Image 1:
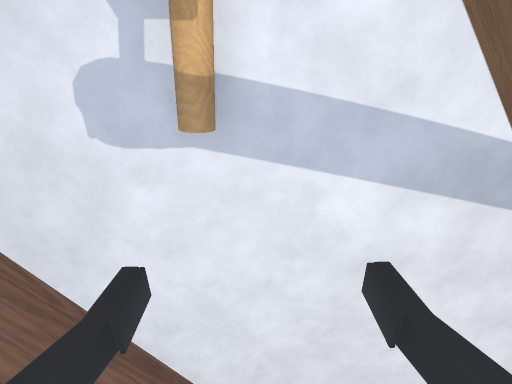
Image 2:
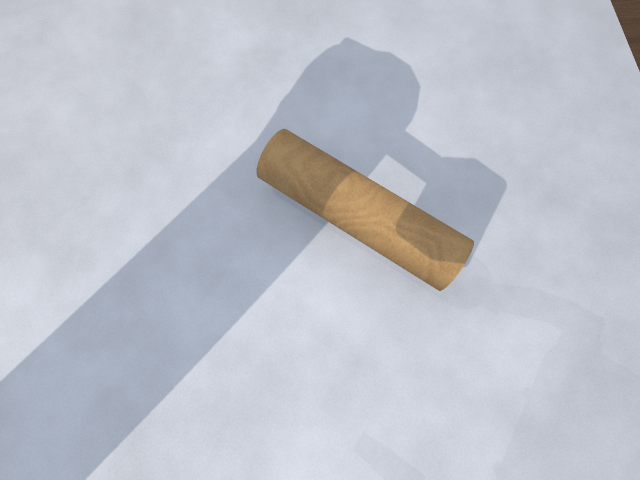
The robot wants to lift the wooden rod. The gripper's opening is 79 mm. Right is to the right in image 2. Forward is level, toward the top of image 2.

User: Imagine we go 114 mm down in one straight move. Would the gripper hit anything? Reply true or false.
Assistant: false
